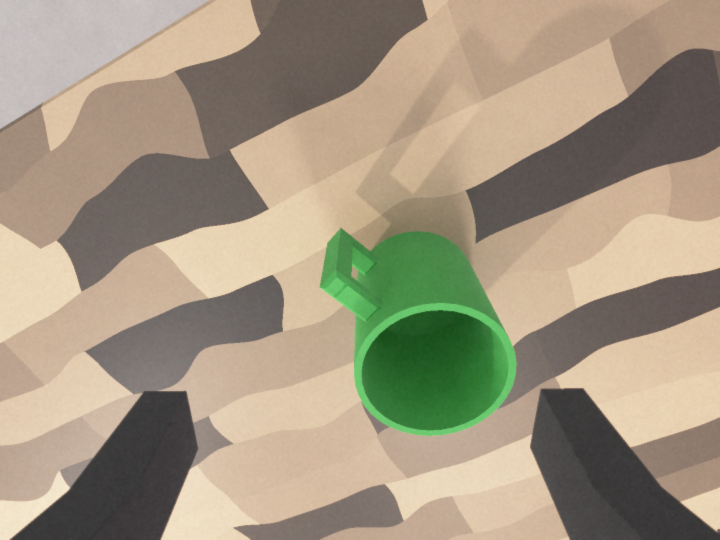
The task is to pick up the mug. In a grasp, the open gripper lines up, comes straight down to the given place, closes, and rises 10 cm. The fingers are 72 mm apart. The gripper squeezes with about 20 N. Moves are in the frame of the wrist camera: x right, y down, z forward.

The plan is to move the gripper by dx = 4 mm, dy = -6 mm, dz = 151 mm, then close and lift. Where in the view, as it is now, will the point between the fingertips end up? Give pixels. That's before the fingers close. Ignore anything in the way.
[369, 319]

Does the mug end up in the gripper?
Yes.
